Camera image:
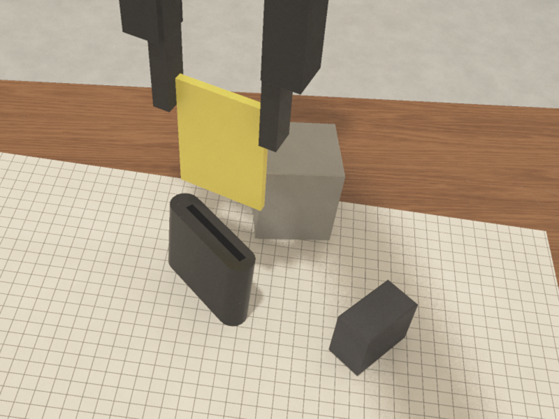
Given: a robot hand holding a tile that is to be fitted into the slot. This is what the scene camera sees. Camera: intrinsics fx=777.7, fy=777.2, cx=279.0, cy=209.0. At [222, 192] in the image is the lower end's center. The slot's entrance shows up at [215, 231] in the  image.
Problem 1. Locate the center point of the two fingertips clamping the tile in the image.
[220, 121]
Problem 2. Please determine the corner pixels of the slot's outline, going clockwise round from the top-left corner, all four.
[185, 207], [192, 204], [246, 257], [239, 261]
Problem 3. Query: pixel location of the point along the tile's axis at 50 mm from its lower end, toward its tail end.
[222, 124]
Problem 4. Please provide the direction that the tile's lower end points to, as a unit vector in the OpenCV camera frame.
[-0.06, 0.67, 0.74]
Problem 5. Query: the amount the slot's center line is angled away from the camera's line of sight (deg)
42°
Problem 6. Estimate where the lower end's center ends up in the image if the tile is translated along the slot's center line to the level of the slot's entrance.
[219, 222]
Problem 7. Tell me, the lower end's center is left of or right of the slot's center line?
right
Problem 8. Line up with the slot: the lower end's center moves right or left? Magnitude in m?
left, 0.002 m
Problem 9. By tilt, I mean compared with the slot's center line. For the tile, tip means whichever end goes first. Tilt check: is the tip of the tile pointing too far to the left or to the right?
right
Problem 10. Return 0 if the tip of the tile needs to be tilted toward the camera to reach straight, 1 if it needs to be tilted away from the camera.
0
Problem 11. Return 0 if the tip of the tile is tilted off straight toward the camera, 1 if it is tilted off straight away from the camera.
1
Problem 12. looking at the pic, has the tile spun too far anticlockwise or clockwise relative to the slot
anticlockwise
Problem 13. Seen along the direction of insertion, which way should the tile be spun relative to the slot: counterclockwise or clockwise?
It should be spun clockwise.
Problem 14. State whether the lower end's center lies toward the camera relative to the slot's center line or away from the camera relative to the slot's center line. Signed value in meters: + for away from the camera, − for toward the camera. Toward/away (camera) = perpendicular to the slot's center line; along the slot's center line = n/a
+0.007
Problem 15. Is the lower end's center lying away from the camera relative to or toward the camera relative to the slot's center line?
away
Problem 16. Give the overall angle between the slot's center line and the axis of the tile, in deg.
4°
